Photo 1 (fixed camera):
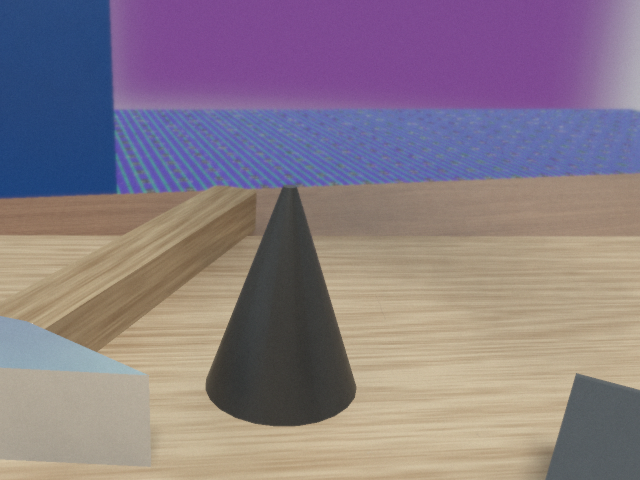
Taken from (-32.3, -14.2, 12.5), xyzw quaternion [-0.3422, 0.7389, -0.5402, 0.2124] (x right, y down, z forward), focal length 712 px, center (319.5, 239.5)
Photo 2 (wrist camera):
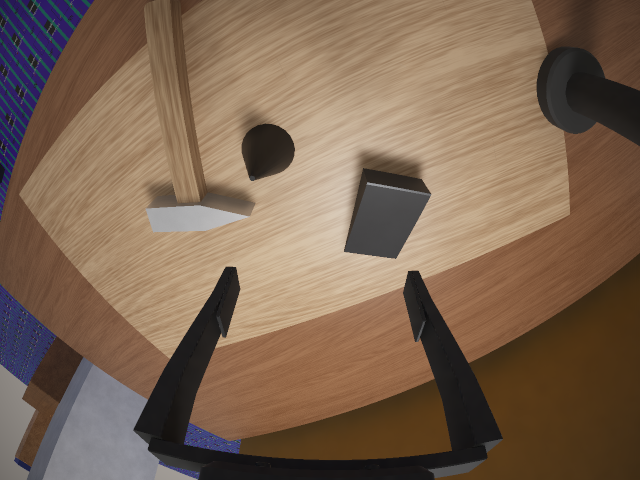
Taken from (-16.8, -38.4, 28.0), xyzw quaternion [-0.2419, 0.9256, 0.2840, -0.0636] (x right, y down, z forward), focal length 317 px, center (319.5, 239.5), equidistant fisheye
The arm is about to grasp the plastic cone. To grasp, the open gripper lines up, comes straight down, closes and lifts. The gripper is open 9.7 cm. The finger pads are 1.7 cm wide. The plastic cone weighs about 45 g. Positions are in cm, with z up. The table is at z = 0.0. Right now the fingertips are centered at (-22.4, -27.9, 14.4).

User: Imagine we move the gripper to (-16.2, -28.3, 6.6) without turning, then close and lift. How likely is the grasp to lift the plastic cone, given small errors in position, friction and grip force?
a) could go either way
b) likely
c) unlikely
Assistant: a

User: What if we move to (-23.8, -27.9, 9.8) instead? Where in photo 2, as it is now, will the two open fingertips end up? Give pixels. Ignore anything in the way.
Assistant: (271, 242) and (407, 245)

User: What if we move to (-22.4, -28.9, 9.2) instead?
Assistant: (260, 219) and (399, 222)

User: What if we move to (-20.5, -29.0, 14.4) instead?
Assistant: (215, 251) and (391, 255)

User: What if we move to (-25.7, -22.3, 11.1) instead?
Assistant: (263, 313) and (385, 316)

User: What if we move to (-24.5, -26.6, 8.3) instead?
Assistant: (275, 247) and (400, 250)

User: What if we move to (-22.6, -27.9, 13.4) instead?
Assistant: (245, 268) and (404, 271)

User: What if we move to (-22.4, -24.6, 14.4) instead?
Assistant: (222, 311) and (372, 316)

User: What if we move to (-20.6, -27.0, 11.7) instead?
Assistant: (218, 249) and (367, 253)
